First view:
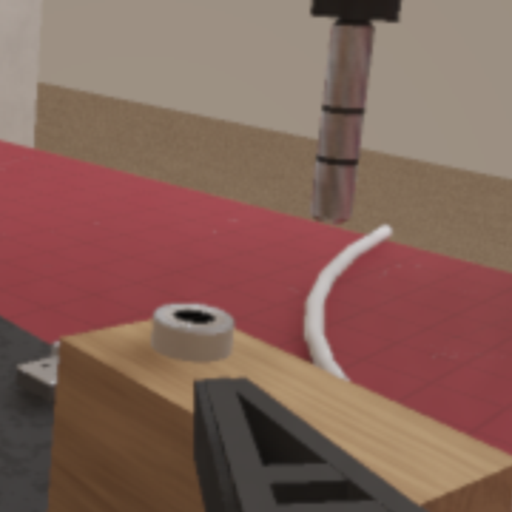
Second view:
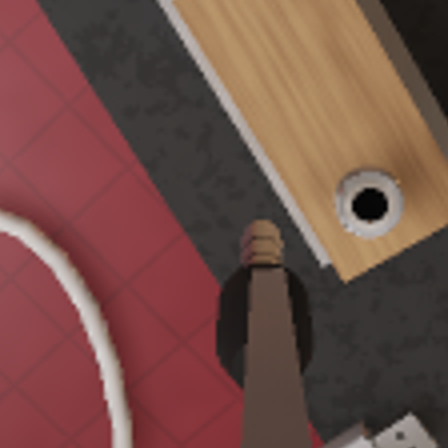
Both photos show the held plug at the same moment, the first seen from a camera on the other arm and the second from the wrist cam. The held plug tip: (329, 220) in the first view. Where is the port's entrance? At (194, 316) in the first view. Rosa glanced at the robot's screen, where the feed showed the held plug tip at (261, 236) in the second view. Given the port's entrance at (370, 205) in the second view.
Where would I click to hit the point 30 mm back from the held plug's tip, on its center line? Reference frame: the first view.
(354, 19)

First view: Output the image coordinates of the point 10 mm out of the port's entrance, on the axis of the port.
(201, 254)

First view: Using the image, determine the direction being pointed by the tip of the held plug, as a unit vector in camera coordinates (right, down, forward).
[-0.07, 0.96, 0.26]

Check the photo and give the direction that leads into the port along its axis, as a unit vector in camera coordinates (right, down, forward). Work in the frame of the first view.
[-0.09, 0.95, 0.29]

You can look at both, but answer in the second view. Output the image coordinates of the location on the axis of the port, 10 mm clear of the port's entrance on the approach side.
(376, 219)

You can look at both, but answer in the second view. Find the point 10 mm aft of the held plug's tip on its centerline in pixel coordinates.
(262, 256)

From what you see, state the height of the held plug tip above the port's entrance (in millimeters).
15.8 mm

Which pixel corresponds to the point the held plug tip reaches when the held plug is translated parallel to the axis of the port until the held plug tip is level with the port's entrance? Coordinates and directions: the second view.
(261, 212)

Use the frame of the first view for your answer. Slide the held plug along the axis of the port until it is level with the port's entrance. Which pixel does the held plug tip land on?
(315, 318)

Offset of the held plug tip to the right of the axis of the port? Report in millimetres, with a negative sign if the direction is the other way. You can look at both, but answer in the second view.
-19.6

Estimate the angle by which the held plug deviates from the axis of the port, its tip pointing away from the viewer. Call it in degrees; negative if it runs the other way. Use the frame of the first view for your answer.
-2
